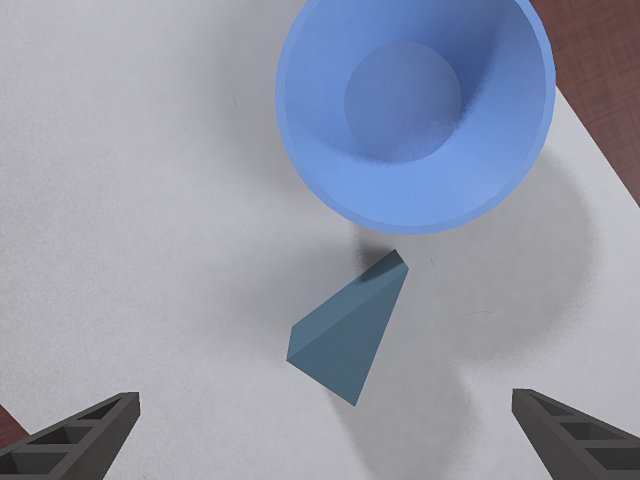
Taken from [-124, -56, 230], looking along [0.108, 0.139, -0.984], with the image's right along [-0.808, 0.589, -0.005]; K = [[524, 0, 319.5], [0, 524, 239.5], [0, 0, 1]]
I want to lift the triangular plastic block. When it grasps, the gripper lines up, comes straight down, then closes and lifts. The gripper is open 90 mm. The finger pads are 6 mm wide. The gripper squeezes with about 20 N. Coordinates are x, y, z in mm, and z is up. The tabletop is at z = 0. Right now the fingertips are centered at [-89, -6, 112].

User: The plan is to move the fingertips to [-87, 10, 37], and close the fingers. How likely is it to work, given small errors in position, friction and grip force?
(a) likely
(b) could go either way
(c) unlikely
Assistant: b
